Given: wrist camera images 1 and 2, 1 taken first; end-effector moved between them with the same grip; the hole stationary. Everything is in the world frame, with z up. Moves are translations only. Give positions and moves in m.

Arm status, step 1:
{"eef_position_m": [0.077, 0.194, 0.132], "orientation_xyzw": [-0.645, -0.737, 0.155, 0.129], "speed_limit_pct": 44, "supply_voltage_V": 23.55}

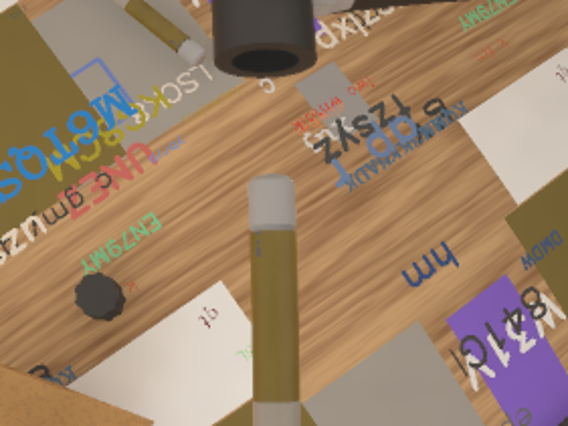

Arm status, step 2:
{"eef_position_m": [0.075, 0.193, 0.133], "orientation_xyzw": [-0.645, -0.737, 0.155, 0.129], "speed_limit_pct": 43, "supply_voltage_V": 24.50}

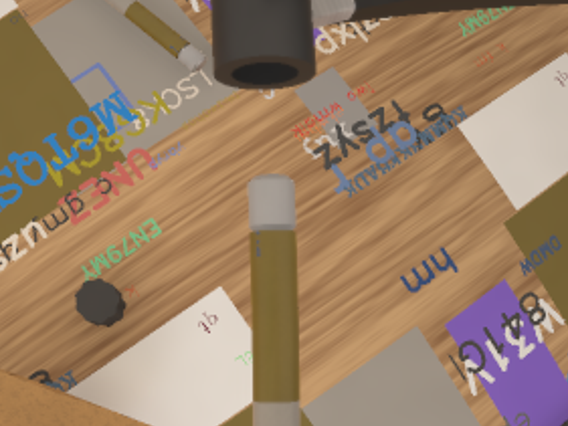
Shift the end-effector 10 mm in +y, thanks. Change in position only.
[0.000, 0.010, 0.000]
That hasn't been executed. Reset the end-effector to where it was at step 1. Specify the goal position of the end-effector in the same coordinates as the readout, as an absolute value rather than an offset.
[0.077, 0.194, 0.132]
